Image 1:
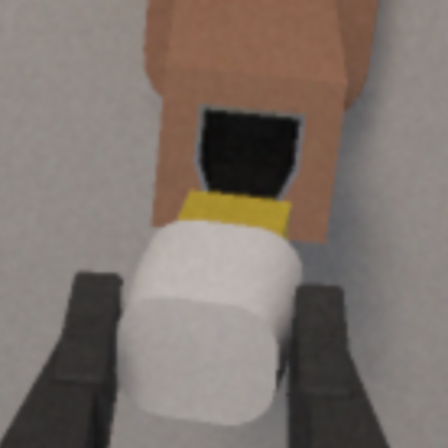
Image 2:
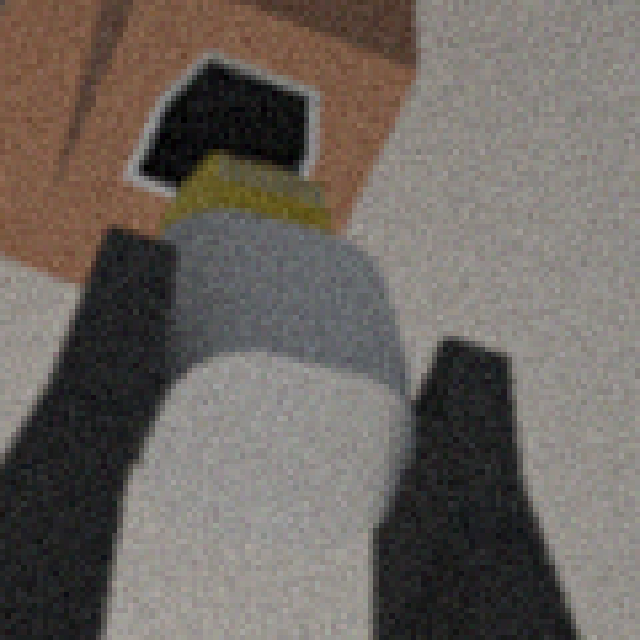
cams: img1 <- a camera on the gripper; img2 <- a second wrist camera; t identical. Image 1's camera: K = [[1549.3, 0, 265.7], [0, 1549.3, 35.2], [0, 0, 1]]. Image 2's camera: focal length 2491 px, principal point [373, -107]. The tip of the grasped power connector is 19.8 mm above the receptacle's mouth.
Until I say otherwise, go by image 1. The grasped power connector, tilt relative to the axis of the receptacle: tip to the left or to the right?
right
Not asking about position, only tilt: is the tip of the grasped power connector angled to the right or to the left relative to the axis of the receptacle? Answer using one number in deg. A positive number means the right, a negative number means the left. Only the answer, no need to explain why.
8.4
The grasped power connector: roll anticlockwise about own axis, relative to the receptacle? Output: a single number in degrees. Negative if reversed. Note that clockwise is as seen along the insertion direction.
2.4
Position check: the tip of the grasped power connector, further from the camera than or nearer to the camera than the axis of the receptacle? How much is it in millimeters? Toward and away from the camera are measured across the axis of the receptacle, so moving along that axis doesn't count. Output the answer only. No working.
2 mm further
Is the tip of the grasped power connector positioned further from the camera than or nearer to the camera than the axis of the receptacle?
further
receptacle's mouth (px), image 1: [247, 156]
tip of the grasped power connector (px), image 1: [238, 240]
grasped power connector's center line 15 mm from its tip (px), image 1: [217, 300]
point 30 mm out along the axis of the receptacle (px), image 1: [245, 265]
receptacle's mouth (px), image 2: [232, 140]
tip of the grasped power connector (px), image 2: [240, 233]
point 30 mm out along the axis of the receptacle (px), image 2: [212, 321]
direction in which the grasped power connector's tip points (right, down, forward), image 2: [-0.14, -0.40, 0.91]
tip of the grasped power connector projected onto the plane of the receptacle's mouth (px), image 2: [251, 121]
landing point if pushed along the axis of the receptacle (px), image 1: [239, 171]
